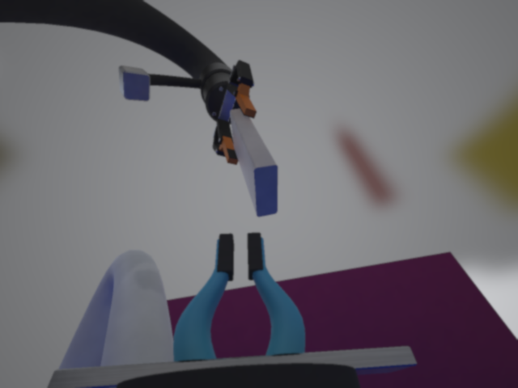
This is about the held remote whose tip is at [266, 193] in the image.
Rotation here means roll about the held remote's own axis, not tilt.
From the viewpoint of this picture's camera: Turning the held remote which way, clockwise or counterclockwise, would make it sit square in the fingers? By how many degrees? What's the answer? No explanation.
clockwise, 24.2°
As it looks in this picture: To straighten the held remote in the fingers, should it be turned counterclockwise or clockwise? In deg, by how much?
clockwise, 24.2°
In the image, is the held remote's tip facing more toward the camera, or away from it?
toward
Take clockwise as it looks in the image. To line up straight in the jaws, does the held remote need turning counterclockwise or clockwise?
clockwise
